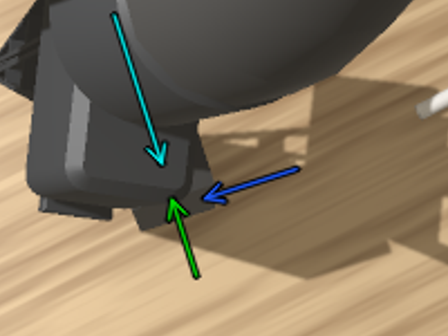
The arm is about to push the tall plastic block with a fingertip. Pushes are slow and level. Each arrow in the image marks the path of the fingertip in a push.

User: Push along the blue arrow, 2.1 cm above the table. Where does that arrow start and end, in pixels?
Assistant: From (297, 169) to (205, 198)

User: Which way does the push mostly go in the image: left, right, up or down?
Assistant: left

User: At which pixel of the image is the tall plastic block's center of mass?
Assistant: (164, 175)

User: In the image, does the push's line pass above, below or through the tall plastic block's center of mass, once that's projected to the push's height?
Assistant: Below it

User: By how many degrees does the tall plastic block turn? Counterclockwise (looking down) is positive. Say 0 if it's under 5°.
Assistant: -13
